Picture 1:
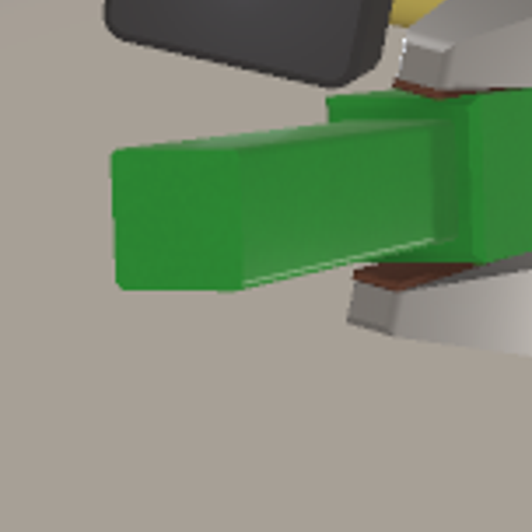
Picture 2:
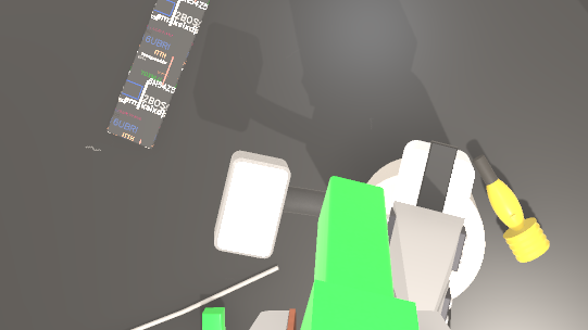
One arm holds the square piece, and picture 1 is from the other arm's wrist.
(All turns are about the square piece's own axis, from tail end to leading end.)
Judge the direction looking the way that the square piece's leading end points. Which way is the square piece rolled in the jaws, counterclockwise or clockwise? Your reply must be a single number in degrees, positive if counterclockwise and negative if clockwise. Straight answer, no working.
-15
